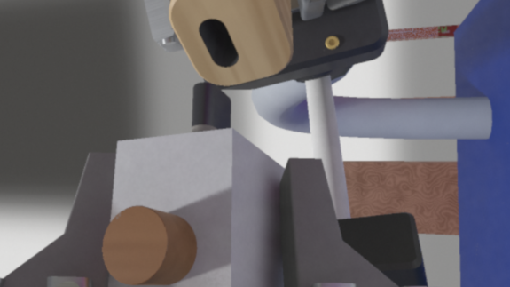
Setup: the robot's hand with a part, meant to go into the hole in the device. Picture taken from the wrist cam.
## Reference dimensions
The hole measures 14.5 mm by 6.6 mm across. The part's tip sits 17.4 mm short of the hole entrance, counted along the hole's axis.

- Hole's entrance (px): (219, 44)
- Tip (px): (212, 92)
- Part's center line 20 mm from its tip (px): (210, 187)
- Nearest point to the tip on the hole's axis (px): (213, 93)
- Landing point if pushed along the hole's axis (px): (218, 43)
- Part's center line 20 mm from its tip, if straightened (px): (204, 166)

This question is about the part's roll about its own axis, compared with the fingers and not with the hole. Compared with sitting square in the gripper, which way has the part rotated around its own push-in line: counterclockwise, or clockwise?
It has rotated counterclockwise, by 25.4 degrees.

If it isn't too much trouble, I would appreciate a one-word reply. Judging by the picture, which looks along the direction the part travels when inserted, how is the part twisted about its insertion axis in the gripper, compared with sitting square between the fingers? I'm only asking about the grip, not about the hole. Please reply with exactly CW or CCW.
CCW

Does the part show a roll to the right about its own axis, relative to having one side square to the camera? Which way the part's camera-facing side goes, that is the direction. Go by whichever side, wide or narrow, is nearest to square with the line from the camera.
No

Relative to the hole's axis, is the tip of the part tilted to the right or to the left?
Left

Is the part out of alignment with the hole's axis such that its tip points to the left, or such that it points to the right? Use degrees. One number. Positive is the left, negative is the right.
+5.1

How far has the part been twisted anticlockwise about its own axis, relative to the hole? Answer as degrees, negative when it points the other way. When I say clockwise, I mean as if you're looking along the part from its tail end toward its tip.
+0.7

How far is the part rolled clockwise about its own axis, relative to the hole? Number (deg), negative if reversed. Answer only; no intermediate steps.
-0.7

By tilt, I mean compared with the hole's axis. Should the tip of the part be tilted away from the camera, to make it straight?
Yes
